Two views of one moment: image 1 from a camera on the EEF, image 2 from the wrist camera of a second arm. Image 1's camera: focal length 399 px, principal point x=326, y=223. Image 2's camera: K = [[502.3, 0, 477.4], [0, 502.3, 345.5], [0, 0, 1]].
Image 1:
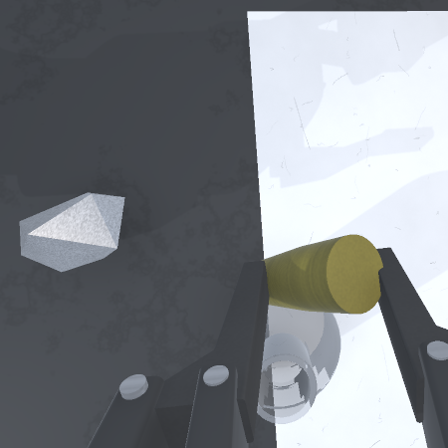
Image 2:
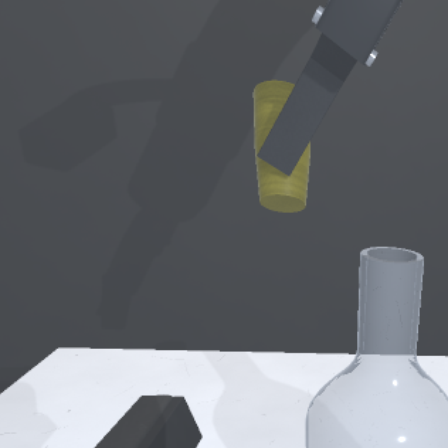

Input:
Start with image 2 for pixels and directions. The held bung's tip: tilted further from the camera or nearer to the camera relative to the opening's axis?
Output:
nearer
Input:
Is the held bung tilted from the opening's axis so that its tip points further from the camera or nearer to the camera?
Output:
nearer
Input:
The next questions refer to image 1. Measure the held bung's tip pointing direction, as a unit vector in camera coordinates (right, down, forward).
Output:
[-0.63, 0.16, 0.76]
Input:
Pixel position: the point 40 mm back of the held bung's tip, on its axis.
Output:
x=353, y=273
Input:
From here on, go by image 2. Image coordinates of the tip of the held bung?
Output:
x=283, y=203
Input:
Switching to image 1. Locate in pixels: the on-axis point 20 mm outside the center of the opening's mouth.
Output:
x=284, y=409
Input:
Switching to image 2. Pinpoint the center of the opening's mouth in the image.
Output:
x=392, y=254
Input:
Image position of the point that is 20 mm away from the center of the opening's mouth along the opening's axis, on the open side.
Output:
x=395, y=203
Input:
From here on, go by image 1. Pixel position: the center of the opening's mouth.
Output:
x=283, y=388
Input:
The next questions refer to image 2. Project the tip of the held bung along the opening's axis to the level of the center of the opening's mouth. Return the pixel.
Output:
x=284, y=247
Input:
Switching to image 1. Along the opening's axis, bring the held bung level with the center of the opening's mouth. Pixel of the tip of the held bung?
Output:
x=271, y=279
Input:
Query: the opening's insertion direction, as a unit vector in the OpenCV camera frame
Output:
[-0.12, 0.09, 0.99]
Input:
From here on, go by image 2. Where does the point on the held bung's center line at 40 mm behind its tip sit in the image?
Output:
x=283, y=101
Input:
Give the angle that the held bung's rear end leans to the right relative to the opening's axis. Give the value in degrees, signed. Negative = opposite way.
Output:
-2
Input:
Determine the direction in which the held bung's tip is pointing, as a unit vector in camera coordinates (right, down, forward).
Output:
[0.05, 0.99, -0.14]
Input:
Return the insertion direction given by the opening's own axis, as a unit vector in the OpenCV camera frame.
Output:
[-0.12, 0.91, 0.40]
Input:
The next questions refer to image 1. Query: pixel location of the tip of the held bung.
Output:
x=271, y=281
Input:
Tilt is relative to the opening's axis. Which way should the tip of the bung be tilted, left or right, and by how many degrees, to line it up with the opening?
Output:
Right, 32 degrees
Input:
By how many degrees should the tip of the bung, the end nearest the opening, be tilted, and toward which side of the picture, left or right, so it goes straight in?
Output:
32° to the right
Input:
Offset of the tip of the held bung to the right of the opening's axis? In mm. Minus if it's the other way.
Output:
-5
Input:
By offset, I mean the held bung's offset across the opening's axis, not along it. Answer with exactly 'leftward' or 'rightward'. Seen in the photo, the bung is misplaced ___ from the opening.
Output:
leftward
